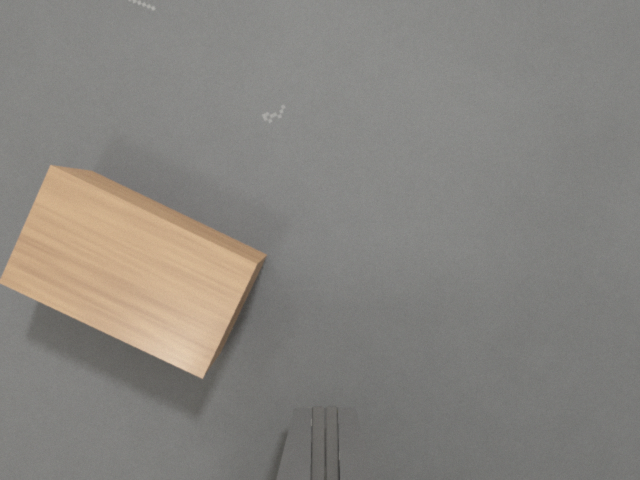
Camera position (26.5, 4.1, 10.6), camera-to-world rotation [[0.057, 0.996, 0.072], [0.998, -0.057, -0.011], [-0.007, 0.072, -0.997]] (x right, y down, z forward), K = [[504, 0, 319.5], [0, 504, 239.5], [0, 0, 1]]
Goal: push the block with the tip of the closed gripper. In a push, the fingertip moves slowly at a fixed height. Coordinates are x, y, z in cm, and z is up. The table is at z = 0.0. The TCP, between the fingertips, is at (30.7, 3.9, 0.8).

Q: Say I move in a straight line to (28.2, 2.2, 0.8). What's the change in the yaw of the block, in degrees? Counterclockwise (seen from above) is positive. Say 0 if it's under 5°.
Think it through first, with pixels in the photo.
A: The push goes from (324, 417) to (230, 296).
In the photo, it goes mostly up.
The center of mass is at (143, 267).
The push's line passes right of the center of mass.
Pushing up, right of the center of mass, turns it counterclockwise.
Answer: 9
